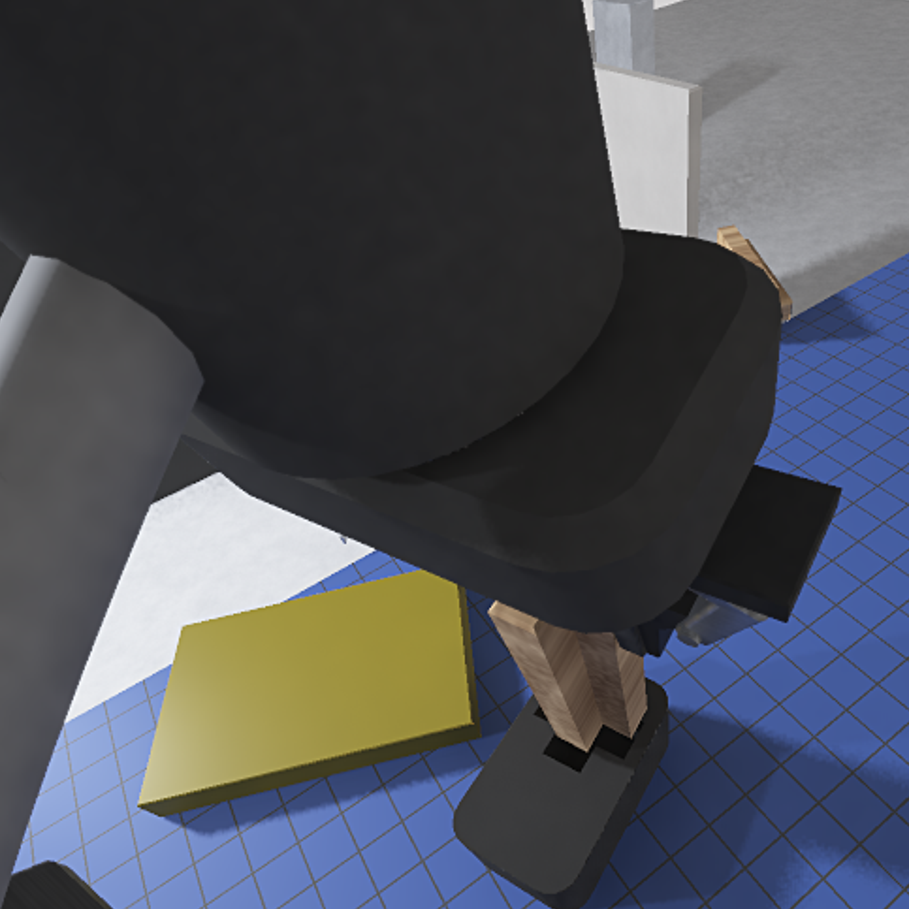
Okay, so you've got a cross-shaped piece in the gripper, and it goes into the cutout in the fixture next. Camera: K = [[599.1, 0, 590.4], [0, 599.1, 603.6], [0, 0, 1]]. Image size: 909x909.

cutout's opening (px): [588, 718]
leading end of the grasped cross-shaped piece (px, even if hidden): [596, 702]
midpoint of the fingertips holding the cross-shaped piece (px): [566, 596]
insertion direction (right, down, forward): [0.11, 0.59, 0.80]
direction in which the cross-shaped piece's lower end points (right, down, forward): [0.11, 0.47, 0.88]
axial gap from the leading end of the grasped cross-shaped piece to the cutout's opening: 5.5 mm
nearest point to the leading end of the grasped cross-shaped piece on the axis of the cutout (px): [586, 712]
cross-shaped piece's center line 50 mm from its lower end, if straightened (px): [580, 632]
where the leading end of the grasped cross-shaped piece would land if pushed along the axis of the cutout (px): [597, 708]
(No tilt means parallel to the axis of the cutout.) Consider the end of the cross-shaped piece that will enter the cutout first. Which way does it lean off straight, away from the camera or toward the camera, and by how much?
Away from the camera, 8°
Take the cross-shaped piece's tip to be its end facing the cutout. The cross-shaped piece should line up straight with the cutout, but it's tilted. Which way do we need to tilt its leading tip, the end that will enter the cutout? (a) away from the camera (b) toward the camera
b
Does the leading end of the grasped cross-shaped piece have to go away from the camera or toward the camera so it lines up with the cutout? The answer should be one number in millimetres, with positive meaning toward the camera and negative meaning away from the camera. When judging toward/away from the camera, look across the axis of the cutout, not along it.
3.0
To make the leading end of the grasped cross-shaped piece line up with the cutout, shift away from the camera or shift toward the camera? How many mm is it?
toward, 3.0 mm
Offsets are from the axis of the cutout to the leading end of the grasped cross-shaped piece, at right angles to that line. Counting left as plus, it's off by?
-4.7 mm
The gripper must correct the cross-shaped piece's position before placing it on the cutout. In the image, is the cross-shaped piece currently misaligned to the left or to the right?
To the right
